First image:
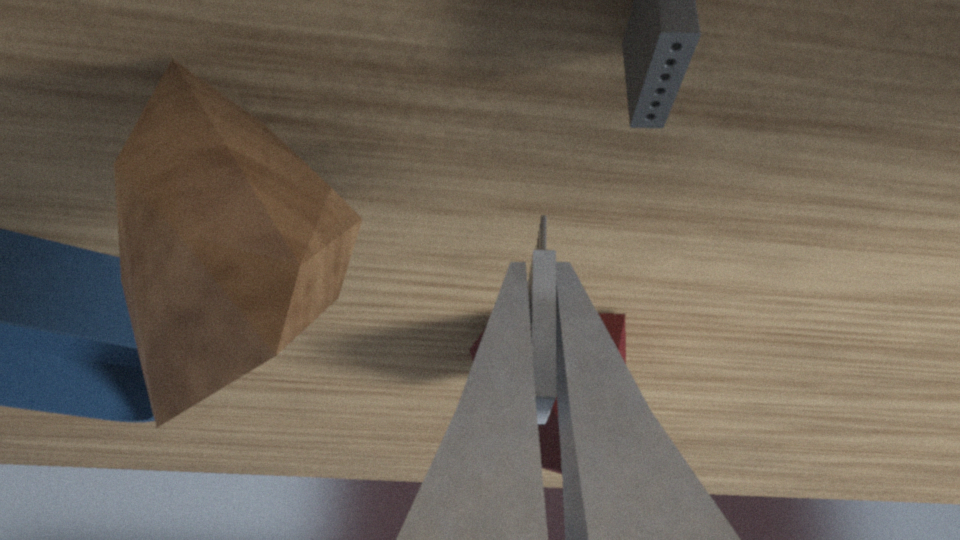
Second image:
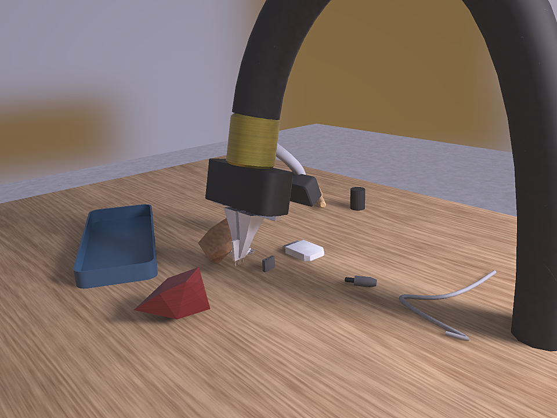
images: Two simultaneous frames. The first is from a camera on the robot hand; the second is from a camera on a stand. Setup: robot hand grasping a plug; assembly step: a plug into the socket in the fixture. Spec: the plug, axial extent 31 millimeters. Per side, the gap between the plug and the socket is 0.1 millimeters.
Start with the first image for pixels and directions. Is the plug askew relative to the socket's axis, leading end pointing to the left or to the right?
Right

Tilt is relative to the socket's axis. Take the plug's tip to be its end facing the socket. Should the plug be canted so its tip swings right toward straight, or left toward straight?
Left

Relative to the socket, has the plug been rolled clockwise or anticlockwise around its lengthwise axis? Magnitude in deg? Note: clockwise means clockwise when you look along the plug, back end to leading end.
0°

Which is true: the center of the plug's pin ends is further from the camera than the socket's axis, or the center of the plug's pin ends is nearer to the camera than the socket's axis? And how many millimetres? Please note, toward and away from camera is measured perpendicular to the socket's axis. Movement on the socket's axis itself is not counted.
33 mm further

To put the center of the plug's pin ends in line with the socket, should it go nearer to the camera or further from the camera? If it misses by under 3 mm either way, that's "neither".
Nearer
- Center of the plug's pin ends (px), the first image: (540, 235)
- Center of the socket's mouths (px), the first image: (662, 84)
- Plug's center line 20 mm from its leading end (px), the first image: (539, 345)
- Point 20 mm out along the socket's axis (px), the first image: (679, 224)
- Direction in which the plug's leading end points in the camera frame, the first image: [0.05, -0.90, 0.43]
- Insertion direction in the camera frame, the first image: [0.02, -0.90, 0.43]
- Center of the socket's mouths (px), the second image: (268, 258)
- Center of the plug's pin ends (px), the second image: (239, 264)
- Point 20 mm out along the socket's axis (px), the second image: (267, 242)
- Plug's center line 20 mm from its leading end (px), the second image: (238, 248)
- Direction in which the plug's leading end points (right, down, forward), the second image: [0.06, 0.95, 0.31]
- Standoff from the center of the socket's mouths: 2 mm
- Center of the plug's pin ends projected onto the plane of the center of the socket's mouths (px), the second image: (239, 265)
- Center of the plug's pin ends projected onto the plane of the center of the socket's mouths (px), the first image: (540, 225)
